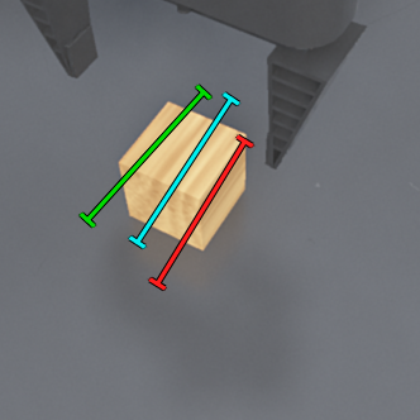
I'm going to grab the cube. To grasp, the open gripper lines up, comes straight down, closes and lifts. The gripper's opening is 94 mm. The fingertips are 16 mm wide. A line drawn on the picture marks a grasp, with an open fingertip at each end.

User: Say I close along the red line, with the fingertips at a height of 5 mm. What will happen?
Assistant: It's held firmly, and lifts cleanly.
